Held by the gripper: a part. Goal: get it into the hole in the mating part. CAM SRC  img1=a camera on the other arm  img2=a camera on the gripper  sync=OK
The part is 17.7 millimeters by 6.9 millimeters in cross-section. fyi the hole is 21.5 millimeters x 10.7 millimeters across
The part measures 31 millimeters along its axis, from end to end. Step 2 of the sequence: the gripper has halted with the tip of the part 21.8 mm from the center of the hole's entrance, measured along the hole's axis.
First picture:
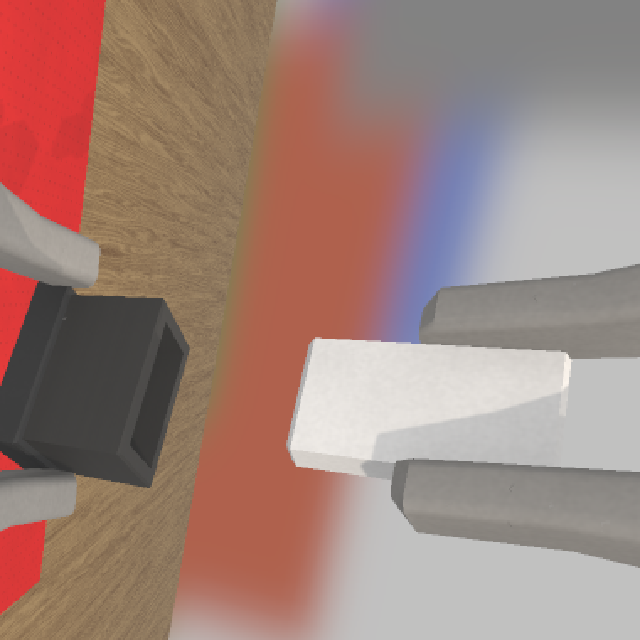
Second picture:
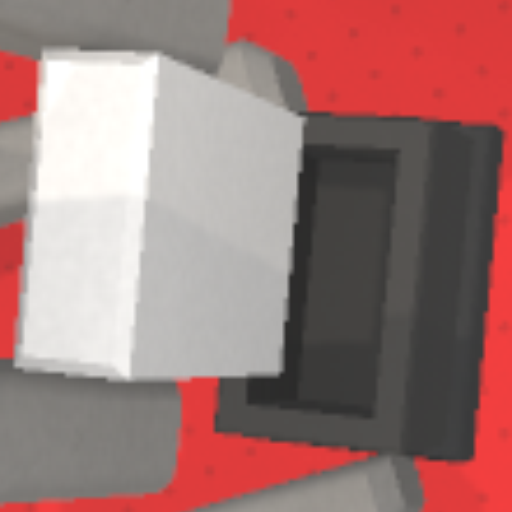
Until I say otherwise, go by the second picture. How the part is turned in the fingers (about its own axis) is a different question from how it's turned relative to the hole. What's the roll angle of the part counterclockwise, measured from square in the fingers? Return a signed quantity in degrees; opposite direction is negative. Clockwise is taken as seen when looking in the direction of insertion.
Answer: 2

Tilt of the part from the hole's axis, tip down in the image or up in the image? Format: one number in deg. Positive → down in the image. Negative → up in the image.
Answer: 0

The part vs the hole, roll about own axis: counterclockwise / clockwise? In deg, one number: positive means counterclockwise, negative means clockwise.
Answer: 0

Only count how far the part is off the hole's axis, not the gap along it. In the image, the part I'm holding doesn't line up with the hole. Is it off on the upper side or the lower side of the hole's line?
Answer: upper

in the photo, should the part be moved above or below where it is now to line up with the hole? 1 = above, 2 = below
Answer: 2
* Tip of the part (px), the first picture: (300, 401)
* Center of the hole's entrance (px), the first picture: (158, 396)
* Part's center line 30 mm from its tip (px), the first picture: (549, 427)
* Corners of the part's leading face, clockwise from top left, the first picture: (309, 344), (312, 361), (291, 458), (286, 445)
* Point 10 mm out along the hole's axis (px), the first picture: (218, 403)
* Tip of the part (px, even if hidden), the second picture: (247, 243)
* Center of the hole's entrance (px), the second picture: (321, 278)
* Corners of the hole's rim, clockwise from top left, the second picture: (269, 141), (399, 149), (374, 419), (245, 404)
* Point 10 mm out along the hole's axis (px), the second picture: (288, 274)
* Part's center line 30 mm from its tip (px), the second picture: (87, 213)
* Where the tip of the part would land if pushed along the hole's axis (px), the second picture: (325, 256)
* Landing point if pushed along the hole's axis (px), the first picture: (161, 386)
